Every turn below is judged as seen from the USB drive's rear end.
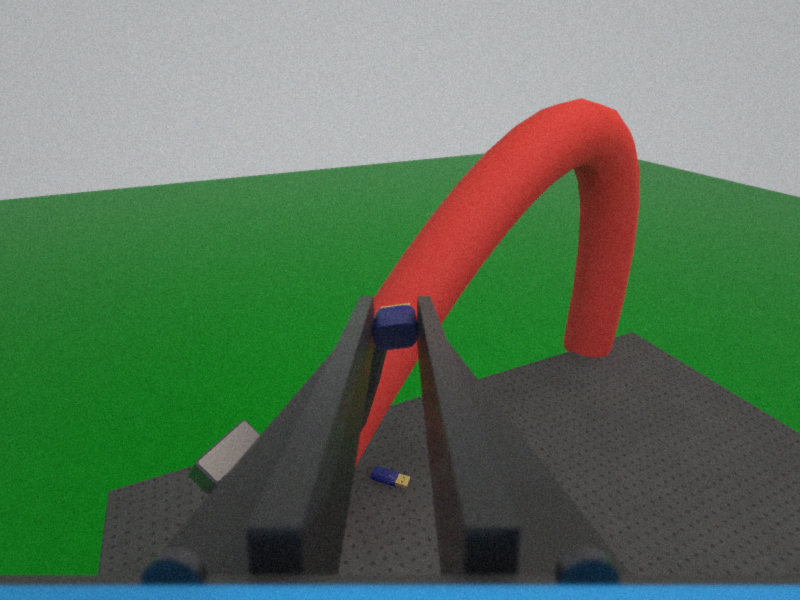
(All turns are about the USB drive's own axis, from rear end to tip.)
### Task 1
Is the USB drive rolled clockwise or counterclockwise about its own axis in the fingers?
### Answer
counterclockwise
